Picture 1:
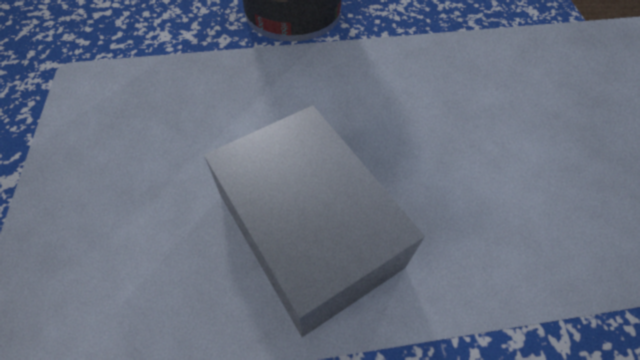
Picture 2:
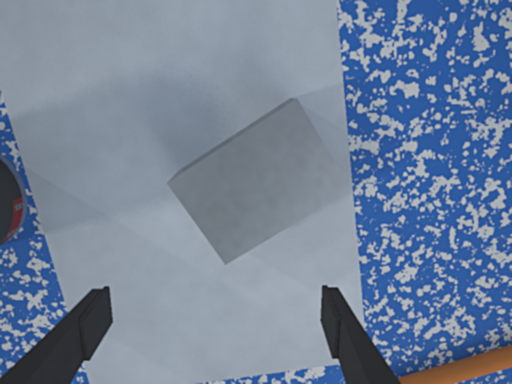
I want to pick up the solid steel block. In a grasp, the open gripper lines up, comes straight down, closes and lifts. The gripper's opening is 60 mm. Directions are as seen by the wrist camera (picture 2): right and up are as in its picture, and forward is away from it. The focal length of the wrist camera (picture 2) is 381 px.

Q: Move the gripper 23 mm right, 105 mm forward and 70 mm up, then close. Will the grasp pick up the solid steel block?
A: No

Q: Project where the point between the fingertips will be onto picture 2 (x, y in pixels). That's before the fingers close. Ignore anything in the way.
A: (276, 124)
